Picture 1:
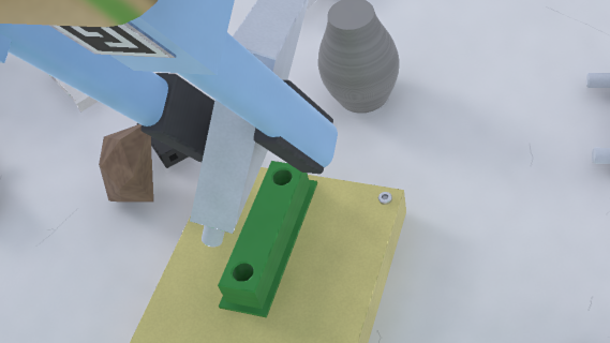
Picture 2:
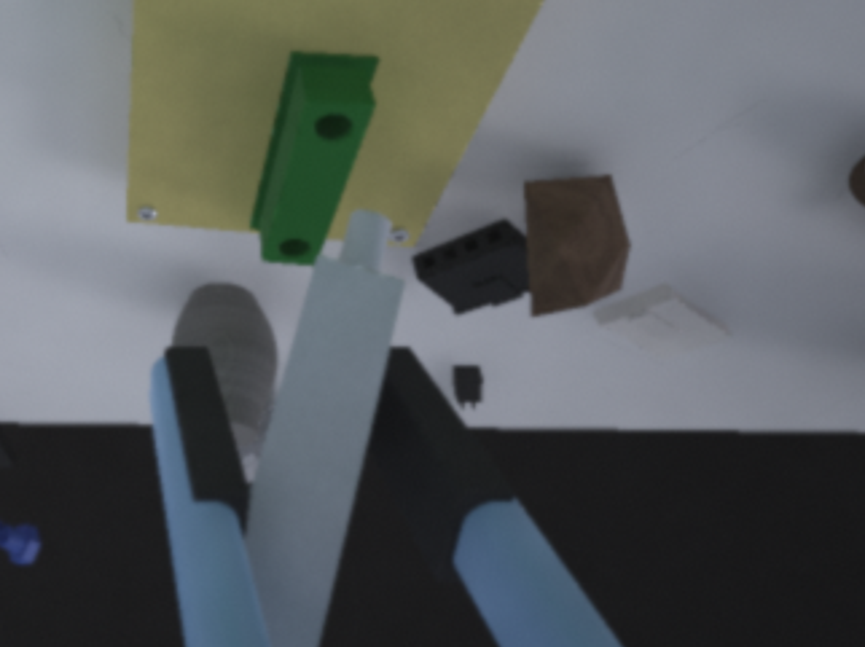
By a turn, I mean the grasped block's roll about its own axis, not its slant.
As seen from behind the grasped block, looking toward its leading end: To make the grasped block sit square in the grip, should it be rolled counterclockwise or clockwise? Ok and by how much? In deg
17° clockwise
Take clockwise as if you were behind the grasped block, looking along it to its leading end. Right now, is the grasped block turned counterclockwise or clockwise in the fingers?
counterclockwise
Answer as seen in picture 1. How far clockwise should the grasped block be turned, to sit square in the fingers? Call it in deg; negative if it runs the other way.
+17
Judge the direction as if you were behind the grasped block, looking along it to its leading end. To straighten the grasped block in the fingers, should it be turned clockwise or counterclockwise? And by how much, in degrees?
17° clockwise
